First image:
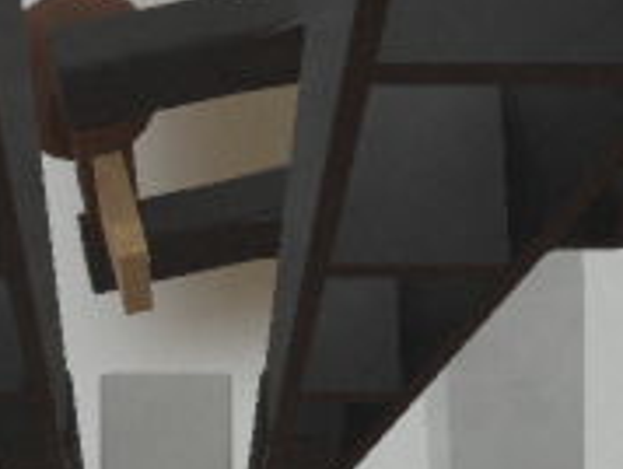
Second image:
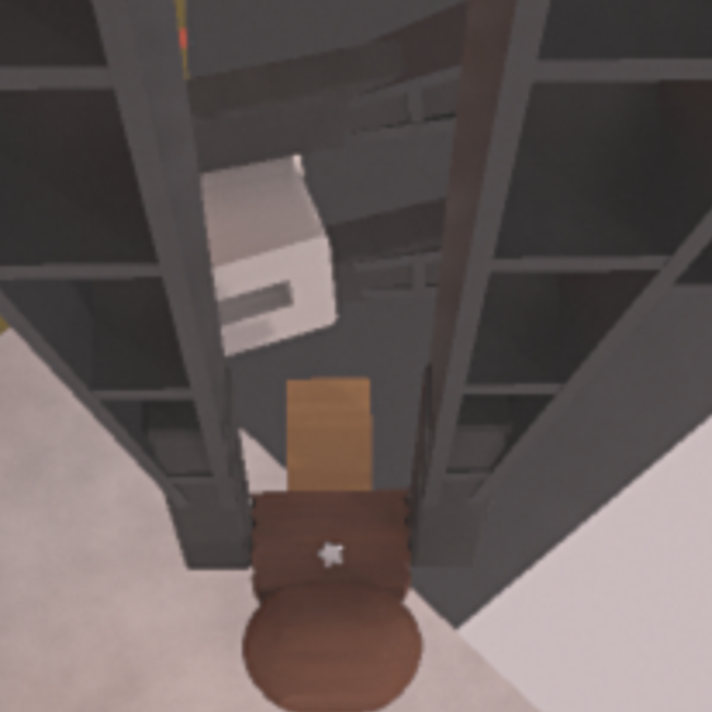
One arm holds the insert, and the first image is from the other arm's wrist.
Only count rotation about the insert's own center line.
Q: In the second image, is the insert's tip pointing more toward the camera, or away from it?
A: away
